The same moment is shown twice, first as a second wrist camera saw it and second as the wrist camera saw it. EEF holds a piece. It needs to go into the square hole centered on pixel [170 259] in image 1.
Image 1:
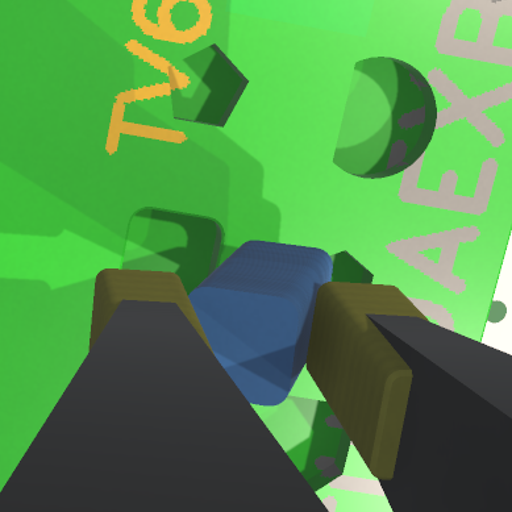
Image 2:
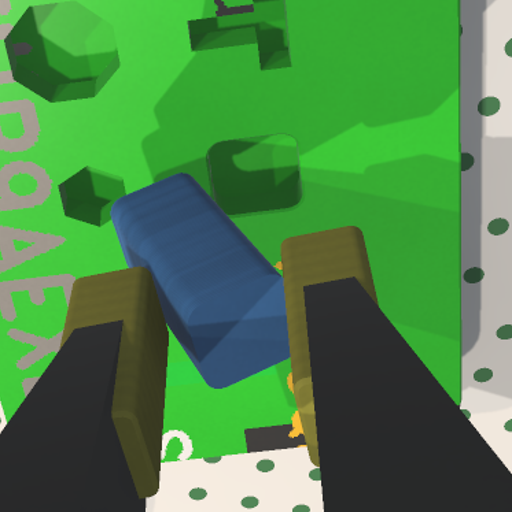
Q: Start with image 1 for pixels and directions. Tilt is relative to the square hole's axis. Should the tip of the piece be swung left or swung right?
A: It should be swung left.

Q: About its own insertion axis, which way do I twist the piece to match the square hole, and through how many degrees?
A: Clockwise, through 6 degrees.

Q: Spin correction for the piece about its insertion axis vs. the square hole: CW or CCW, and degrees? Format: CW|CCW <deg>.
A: CW 6

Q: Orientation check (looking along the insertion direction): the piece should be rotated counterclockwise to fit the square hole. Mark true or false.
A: False

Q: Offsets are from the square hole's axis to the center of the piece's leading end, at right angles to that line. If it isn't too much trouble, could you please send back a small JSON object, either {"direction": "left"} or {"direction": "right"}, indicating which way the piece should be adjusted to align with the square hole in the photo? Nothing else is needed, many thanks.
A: {"direction": "left"}

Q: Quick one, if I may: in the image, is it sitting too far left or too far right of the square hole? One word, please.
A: right

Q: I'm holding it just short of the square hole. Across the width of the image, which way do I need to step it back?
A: To the left.

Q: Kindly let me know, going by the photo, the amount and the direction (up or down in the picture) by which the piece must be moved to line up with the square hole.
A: Up, 3 mm

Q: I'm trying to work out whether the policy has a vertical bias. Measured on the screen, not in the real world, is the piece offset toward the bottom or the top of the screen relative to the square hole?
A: Bottom

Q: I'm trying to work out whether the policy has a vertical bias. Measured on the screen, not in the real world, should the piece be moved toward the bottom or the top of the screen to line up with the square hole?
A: Top
